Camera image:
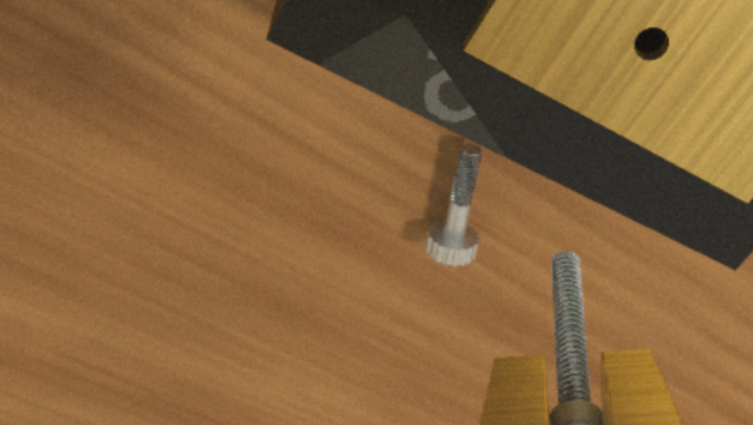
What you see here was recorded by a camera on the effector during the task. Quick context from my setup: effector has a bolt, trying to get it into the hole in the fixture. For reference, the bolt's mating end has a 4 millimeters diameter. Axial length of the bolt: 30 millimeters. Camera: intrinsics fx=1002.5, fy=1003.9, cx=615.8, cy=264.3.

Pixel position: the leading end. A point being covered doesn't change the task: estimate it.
[565, 260]

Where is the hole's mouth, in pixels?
[651, 44]

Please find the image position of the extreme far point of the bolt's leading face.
[569, 270]

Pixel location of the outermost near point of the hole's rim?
[647, 28]

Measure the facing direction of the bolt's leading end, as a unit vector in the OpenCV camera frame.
[-0.08, -0.68, 0.73]

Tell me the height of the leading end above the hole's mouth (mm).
18.6 mm

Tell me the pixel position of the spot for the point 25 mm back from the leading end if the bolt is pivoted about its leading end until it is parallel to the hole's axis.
[591, 392]

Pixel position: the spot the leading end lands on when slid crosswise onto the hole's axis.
[679, 110]

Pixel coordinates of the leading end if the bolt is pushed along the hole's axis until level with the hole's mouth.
[550, 185]

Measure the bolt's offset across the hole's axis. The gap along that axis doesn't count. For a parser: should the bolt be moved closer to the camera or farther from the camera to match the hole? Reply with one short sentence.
It should be moved closer to the camera.

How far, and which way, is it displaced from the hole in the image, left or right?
19.6 mm left

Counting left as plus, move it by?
-19.6 mm

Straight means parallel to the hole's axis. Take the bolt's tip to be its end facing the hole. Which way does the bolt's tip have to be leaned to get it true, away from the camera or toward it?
Away

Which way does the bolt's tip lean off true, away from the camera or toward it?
Toward
